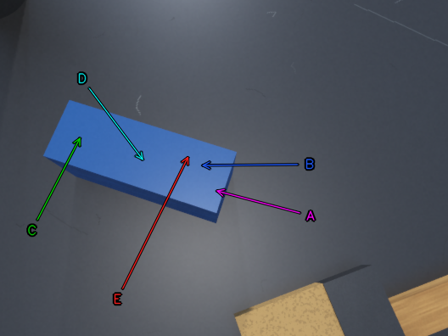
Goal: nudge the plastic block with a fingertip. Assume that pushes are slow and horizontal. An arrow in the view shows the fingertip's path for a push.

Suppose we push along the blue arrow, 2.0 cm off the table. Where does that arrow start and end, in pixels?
From [297, 164] to [202, 165]

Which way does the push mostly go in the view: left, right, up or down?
left

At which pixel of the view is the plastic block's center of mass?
[147, 165]

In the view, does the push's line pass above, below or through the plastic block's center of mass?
Through it

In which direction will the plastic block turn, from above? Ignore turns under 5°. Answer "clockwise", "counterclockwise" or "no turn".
no turn
